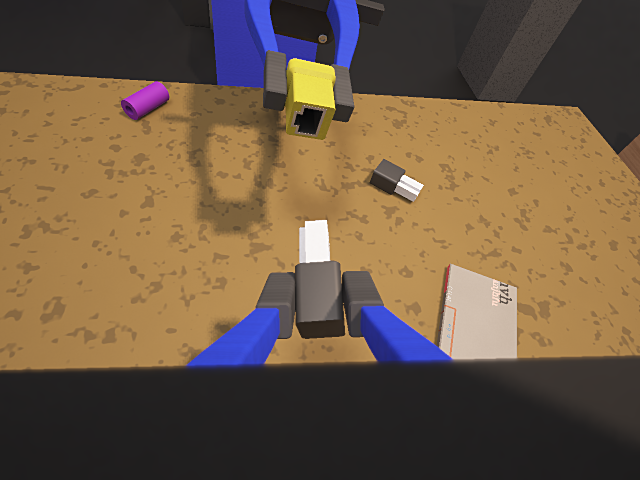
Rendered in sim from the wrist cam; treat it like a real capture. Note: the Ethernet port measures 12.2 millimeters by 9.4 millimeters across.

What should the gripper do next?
Roll the held plug 19.7° clockwise, as seen from its tail end. Then slide it straight in.
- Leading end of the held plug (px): [317, 230]
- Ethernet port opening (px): [310, 121]
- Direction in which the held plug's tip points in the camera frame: [-0.05, -0.87, 0.50]
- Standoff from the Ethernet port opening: 49 mm
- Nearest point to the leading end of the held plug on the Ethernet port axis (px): [317, 230]
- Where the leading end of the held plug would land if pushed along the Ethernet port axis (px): [310, 121]
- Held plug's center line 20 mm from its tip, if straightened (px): [321, 288]
